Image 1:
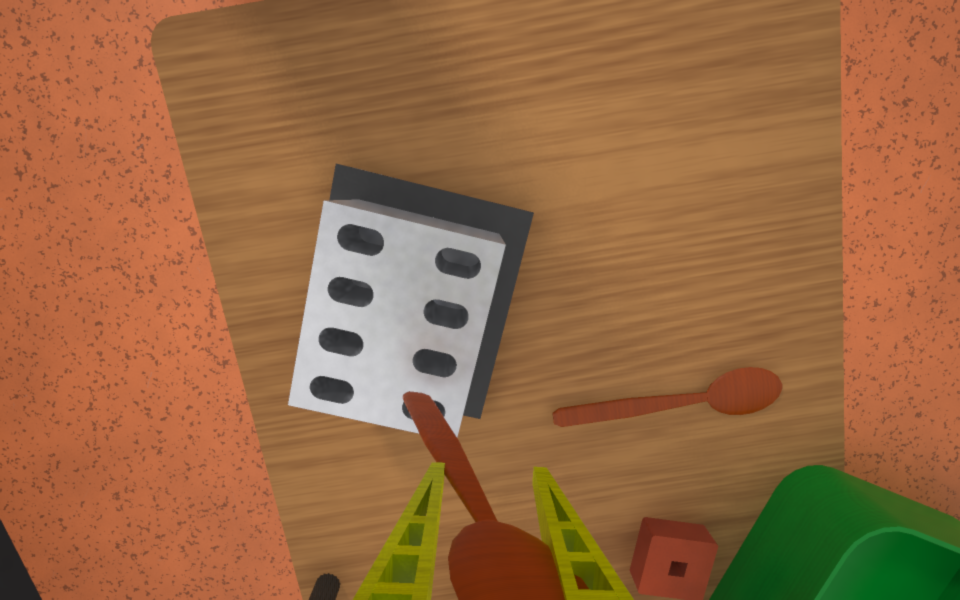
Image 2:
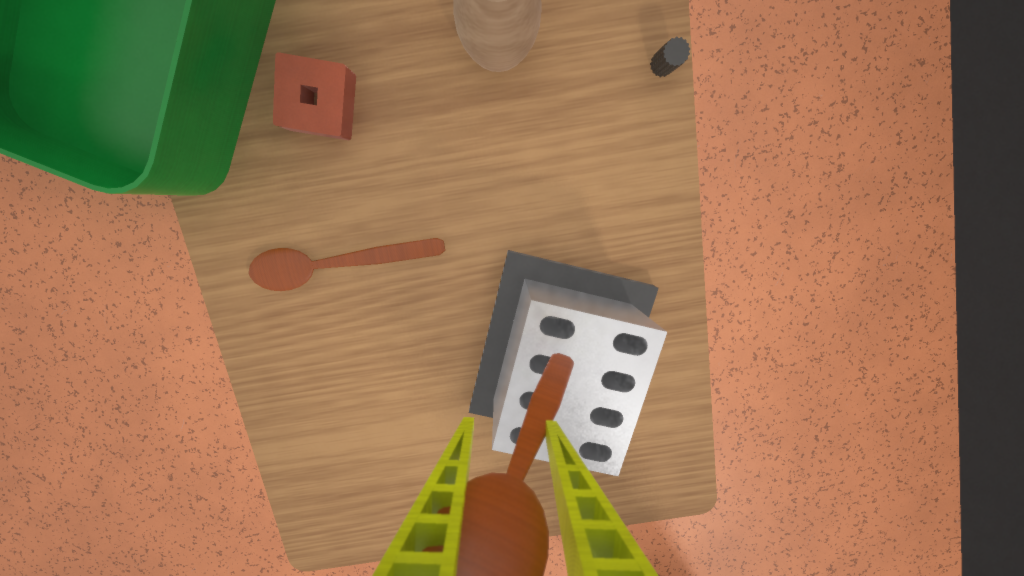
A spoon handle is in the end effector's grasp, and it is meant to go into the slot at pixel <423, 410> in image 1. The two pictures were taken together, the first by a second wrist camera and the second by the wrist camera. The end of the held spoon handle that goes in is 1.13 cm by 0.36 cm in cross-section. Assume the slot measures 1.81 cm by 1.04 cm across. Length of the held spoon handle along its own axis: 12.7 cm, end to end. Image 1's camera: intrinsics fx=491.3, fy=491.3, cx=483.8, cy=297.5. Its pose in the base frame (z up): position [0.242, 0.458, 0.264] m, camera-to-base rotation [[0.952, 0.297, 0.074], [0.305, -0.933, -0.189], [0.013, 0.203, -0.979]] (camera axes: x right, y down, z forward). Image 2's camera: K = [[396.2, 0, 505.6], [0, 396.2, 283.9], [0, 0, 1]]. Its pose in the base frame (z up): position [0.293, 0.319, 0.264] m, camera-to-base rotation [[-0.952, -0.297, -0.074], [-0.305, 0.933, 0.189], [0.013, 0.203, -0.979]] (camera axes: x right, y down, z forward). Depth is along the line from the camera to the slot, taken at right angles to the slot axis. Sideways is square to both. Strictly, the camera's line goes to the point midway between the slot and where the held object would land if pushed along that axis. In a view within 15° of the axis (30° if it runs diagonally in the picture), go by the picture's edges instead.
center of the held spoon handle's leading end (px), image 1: (414,394)
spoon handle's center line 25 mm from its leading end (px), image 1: (429,419)
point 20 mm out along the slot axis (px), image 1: (417,432)
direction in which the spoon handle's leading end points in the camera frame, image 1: [-0.32, -0.16, 0.93]
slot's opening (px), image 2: (557,327)
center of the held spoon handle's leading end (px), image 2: (563,356)
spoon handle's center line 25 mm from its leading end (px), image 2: (554,380)
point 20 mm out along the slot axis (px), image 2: (563,341)
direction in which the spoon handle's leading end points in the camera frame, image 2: [0.30, -0.23, 0.93]
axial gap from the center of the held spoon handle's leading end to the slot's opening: 10.5 mm
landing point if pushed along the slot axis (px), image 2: (560,348)
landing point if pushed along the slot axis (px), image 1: (418,384)
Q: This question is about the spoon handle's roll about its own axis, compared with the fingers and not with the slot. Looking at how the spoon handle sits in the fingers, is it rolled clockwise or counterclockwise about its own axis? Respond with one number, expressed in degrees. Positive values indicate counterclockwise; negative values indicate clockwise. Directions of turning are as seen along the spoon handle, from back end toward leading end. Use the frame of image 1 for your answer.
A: -11
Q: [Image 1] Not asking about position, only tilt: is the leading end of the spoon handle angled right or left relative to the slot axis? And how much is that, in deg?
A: 17° left
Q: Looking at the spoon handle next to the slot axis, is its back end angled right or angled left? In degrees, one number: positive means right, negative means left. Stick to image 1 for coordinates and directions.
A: +17
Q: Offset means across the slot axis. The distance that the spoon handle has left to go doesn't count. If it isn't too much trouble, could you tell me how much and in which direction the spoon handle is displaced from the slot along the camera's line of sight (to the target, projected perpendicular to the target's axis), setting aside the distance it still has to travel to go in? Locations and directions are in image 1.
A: 10.3 mm toward the camera
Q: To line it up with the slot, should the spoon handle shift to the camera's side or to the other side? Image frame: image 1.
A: the other side
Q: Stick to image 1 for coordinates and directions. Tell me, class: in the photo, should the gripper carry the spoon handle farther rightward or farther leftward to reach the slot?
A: It should carry it farther rightward.
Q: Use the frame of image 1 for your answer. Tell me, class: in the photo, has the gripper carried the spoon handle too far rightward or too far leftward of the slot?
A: It has carried it too far leftward.
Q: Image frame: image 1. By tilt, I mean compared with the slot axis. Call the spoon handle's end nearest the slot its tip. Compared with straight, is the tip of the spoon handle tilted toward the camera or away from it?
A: The tip is tilted 7° away from the camera.
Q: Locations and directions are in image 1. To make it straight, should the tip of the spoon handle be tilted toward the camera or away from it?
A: The tip should be tilted 7° toward the camera.
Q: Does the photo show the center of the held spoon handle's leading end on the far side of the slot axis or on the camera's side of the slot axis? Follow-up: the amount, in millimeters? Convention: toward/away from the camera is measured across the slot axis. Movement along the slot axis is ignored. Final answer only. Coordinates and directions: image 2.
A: 11.1 mm to the far side
